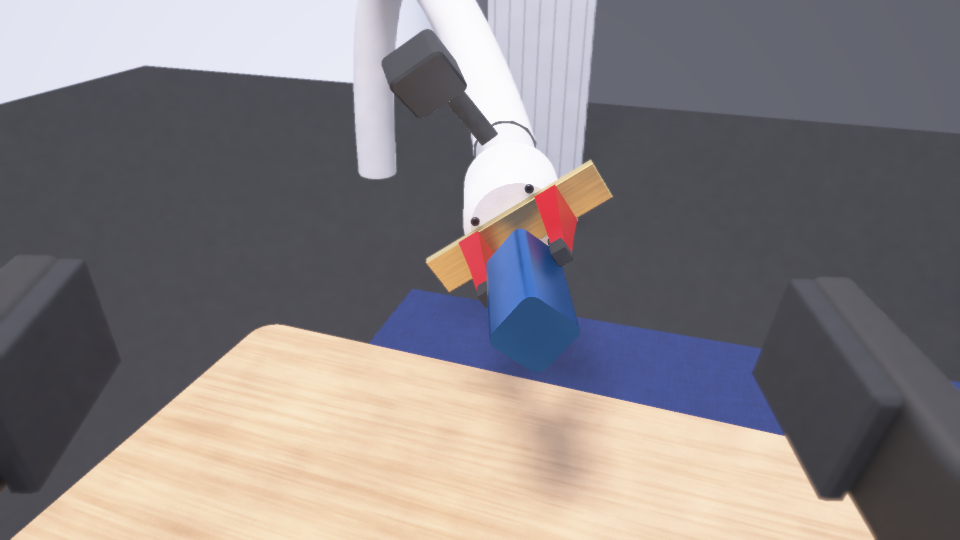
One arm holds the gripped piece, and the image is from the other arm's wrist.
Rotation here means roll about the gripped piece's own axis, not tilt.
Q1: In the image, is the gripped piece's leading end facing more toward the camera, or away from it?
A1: Toward
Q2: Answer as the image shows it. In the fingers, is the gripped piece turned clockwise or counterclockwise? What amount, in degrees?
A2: Counterclockwise, 20°
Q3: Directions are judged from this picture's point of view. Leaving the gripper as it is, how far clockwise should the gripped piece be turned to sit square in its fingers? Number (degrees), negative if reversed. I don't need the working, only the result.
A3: 20
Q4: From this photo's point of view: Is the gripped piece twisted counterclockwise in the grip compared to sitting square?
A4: Yes
